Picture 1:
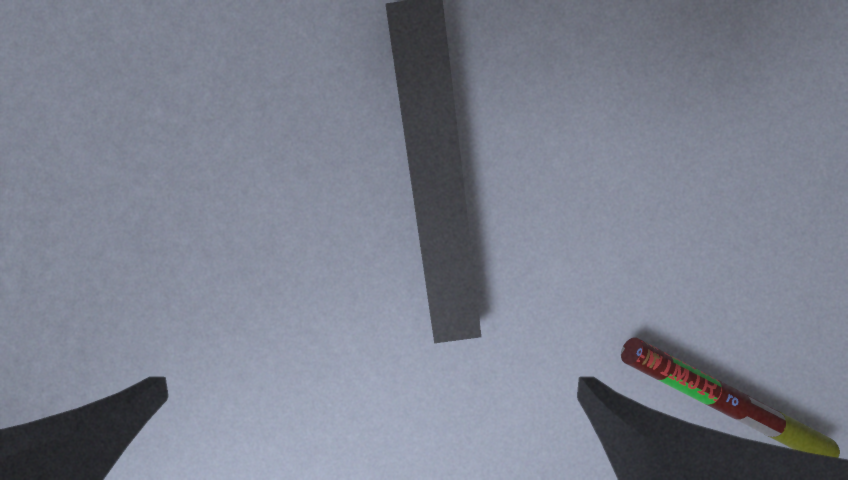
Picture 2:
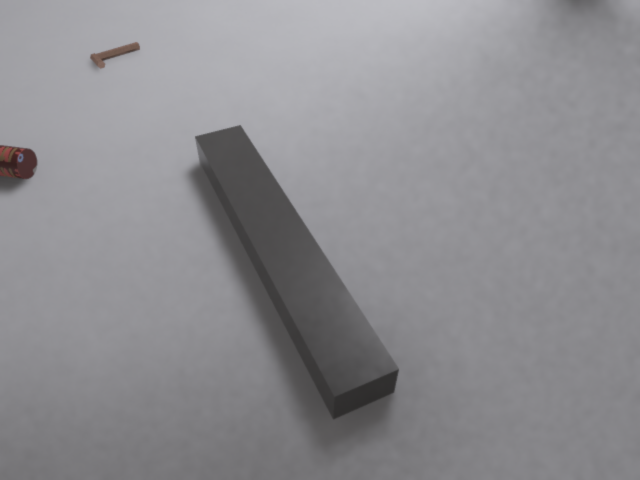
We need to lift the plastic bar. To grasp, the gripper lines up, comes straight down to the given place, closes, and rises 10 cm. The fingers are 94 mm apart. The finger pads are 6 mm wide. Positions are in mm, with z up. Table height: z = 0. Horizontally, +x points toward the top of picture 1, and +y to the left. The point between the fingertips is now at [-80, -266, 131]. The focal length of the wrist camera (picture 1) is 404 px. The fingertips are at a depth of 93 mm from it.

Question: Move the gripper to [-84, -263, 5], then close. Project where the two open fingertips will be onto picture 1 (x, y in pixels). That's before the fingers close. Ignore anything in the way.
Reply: [306, 257] and [482, 257]

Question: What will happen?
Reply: It's held firmly, and lifts cleanly.

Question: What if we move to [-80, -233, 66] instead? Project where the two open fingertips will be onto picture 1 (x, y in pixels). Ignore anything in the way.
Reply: [183, 290] and [428, 290]

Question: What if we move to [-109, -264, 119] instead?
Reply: [201, 452] and [543, 451]

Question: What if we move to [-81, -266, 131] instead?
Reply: [166, 390] and [576, 390]

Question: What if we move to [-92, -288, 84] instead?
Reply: [316, 336] and [584, 337]

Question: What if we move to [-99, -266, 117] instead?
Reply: [208, 416] and [552, 415]

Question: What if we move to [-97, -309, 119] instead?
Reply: [364, 415] and [713, 415]

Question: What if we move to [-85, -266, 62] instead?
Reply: [274, 298] and [510, 298]
